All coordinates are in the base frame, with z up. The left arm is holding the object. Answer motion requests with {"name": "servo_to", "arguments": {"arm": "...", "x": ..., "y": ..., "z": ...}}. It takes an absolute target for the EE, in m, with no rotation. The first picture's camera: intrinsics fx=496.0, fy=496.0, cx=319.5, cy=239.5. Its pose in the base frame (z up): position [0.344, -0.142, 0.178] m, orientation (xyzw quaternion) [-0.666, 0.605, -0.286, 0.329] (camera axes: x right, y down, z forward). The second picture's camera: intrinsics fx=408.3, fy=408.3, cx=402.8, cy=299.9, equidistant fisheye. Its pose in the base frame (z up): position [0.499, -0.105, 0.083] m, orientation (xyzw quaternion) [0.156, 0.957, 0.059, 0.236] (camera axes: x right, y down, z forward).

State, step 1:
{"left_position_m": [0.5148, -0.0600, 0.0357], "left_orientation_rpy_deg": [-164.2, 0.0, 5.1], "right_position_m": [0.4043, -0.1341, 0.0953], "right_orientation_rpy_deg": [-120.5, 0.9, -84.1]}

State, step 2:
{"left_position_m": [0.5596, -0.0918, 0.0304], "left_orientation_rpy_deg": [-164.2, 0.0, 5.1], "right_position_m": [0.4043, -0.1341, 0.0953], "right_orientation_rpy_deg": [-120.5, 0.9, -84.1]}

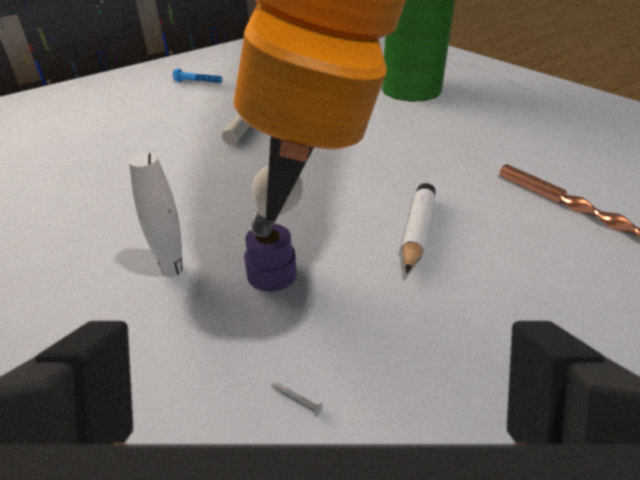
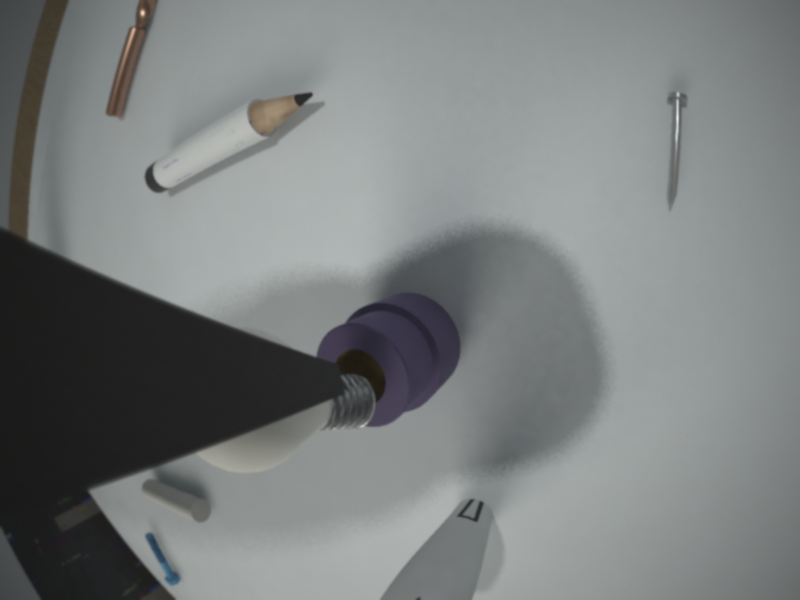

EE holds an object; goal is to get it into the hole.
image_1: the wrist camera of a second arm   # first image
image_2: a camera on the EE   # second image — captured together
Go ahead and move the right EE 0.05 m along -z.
{"name": "servo_to", "arguments": {"arm": "right", "x": 0.4043, "y": -0.1341, "z": 0.0453}}
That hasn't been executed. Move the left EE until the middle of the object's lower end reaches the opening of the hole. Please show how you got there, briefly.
Now at [0.5596, -0.0918, 0.0304]
Move by [0.0002, -0.0044, -0.0036]
x: 0.5596 + 0.0002 = 0.5598
y: -0.0918 - 0.0044 = -0.0962
z: 0.0304 - 0.0036 = 0.0268
Answer: {"name": "servo_to", "arguments": {"arm": "left", "x": 0.5598, "y": -0.0962, "z": 0.0268}}
